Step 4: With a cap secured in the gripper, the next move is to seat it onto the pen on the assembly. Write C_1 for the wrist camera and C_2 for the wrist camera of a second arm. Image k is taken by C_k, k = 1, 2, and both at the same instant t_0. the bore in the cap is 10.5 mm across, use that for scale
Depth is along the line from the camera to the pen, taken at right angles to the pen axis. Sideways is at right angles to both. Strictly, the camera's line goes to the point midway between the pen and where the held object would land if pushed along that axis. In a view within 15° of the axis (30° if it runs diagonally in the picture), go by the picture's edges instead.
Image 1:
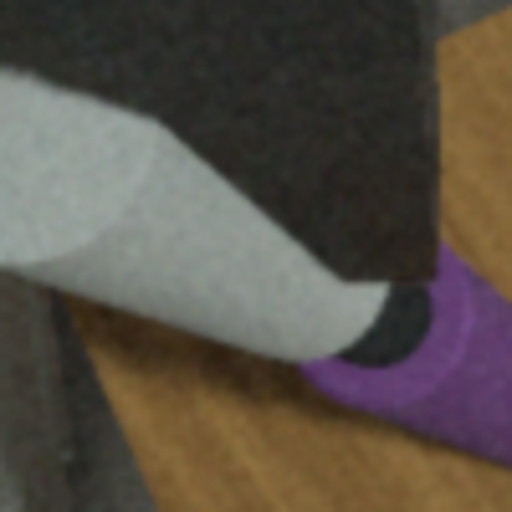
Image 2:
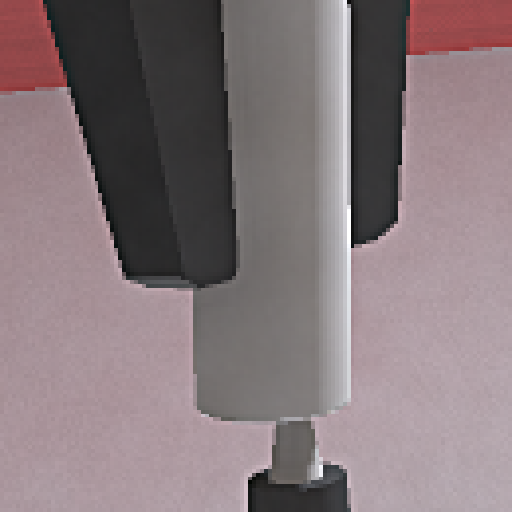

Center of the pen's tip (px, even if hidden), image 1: (323, 280)
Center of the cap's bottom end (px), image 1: (297, 268)
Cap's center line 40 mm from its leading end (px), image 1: (78, 153)
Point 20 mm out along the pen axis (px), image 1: (230, 223)
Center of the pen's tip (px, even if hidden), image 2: (292, 409)
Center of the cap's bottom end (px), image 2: (273, 403)
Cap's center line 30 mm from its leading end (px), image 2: (269, 54)
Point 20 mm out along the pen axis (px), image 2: (279, 179)
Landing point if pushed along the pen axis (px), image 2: (273, 413)
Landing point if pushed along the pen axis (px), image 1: (301, 271)
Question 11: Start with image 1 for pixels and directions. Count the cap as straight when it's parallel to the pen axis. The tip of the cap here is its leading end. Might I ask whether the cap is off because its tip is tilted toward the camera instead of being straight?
No
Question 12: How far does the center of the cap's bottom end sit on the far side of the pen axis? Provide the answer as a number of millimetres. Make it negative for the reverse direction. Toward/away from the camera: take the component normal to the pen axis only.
1.7
